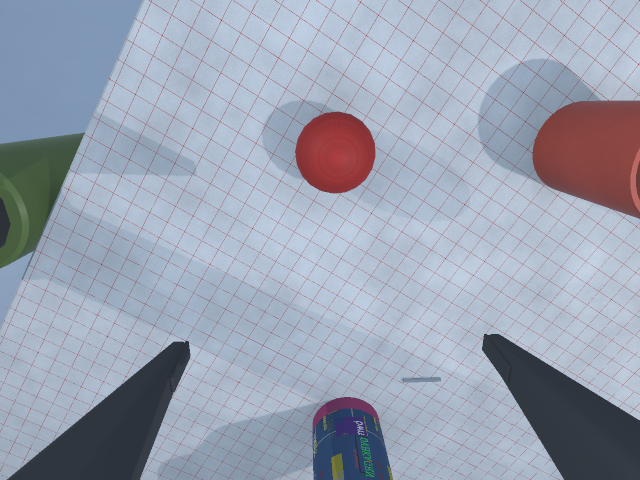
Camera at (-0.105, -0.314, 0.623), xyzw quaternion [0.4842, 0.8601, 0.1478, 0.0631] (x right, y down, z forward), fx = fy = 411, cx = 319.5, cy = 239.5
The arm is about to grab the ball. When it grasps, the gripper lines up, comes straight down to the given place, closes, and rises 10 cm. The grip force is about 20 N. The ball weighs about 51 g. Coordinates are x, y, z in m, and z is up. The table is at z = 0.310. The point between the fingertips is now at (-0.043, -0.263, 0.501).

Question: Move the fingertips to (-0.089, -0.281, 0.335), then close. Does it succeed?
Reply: Yes
